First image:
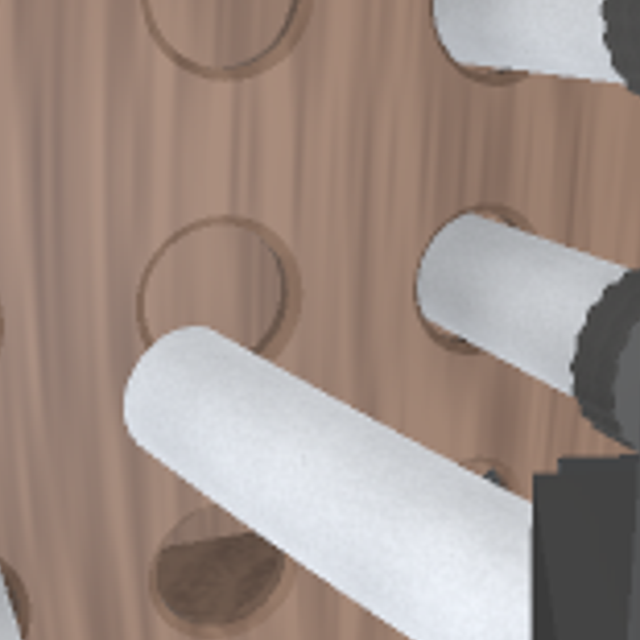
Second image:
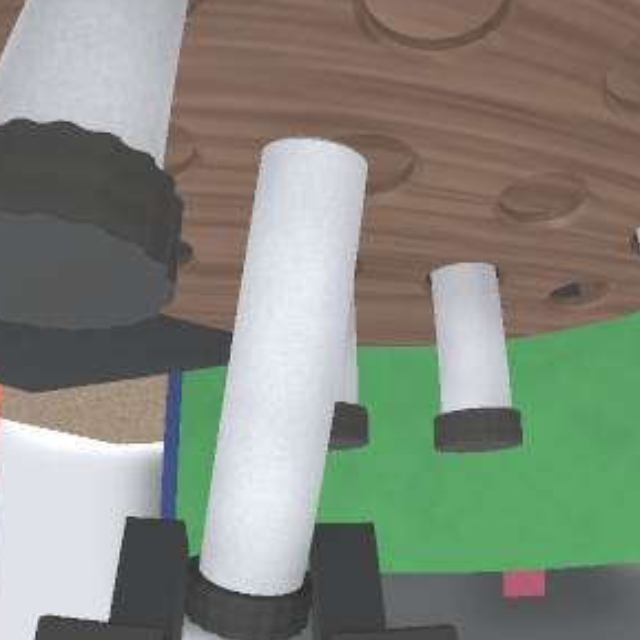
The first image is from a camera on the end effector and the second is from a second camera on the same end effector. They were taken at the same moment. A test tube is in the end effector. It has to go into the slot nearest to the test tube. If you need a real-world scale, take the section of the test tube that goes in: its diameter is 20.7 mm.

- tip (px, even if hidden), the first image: (178, 389)
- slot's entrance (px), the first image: (221, 302)
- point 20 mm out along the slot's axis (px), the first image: (268, 341)
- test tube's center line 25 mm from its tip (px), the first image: (284, 457)
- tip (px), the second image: (315, 155)
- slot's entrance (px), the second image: (362, 173)
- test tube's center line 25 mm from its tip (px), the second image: (298, 277)
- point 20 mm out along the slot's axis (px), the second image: (368, 253)
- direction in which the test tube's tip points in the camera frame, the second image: [0.15, -0.99, -0.02]
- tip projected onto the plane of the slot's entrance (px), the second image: (315, 143)
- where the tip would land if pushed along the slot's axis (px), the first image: (172, 382)
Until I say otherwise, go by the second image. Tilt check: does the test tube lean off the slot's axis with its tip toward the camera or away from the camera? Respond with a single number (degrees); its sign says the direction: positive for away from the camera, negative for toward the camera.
-16
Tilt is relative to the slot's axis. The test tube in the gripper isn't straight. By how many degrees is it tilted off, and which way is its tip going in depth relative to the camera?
16°, tip toward the camera
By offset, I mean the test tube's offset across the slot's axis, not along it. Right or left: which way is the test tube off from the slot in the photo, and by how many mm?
Left, 9 mm
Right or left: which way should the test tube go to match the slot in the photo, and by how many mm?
Right, 9 mm
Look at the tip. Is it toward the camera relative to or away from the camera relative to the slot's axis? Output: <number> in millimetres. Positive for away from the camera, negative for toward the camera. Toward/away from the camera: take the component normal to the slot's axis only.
-11
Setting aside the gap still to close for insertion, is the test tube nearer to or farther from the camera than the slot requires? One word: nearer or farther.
nearer
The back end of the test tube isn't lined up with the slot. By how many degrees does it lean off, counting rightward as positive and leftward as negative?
-10°
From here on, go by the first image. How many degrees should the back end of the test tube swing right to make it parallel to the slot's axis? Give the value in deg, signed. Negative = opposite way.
-17
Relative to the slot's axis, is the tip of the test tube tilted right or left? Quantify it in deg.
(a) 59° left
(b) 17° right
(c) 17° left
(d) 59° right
c
